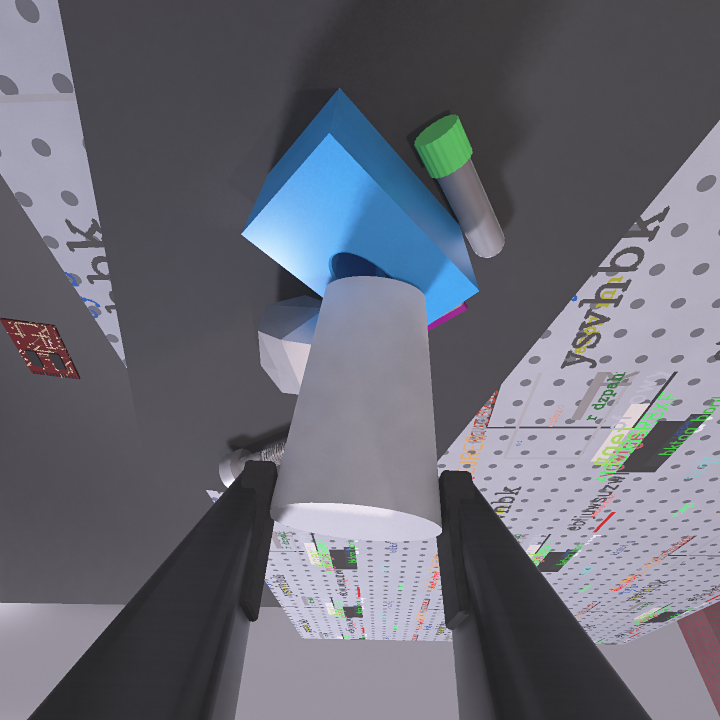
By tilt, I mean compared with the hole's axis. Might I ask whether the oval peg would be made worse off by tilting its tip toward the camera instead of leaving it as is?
No
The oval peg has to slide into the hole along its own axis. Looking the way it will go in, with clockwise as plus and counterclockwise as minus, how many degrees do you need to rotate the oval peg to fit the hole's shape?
+42°
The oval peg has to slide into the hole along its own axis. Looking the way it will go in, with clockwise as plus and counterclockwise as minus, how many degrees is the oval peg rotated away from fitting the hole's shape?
-42°
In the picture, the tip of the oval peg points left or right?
right
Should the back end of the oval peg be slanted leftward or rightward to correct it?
It should be slanted rightward.
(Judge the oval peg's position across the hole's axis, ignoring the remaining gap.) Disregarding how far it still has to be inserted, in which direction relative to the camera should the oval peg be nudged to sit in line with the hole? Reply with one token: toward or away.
toward
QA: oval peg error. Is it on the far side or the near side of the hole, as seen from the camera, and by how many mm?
Far side, 1.3 mm
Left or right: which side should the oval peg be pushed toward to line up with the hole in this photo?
left
